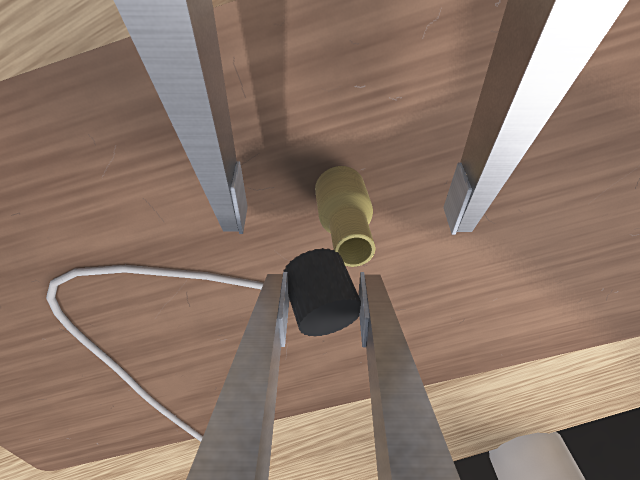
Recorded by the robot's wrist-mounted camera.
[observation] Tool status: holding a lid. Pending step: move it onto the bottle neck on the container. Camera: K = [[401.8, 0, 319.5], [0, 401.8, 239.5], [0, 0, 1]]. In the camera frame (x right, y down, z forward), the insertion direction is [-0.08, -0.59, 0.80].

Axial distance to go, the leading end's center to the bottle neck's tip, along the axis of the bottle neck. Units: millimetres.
8.4 mm
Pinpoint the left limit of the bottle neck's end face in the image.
(334, 254)
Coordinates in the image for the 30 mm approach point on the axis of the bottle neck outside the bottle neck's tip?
(369, 312)
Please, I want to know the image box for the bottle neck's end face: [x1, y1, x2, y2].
[334, 234, 375, 267]
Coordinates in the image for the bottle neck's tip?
(354, 251)
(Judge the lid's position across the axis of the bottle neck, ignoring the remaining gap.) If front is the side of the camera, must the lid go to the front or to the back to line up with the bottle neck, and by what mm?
To the back, 2.4 mm.
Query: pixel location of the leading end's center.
(312, 268)
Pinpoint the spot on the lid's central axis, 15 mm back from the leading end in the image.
(326, 305)
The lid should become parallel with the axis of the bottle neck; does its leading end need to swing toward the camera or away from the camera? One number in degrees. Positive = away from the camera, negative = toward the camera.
17
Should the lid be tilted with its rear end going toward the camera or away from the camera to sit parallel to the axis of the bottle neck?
Toward
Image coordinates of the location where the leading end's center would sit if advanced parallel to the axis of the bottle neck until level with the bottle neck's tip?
(311, 253)
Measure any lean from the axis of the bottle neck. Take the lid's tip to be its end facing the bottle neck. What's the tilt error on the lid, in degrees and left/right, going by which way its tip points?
11° left
